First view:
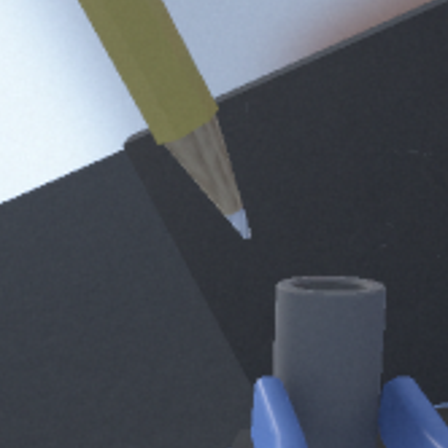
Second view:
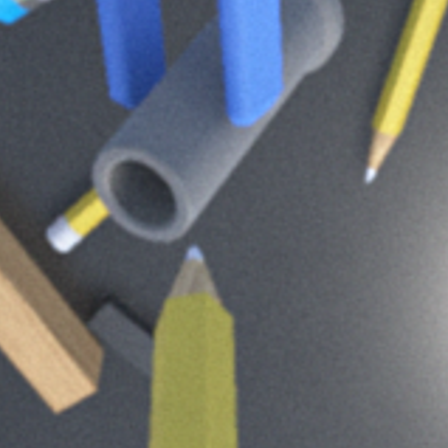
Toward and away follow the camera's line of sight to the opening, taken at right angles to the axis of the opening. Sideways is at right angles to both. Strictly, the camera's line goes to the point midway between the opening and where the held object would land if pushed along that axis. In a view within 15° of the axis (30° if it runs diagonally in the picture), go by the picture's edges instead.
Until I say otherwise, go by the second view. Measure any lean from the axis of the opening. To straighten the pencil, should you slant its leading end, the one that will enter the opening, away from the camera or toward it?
toward
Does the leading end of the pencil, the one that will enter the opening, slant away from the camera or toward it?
away
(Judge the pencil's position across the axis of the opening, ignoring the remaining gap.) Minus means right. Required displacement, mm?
10 mm
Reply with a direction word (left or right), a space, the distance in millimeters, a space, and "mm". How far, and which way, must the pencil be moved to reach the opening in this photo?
left 10 mm
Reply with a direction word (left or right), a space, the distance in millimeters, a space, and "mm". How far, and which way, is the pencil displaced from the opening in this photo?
right 10 mm
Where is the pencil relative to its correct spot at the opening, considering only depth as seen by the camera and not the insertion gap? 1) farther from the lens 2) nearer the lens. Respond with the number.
2
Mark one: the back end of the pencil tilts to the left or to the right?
right
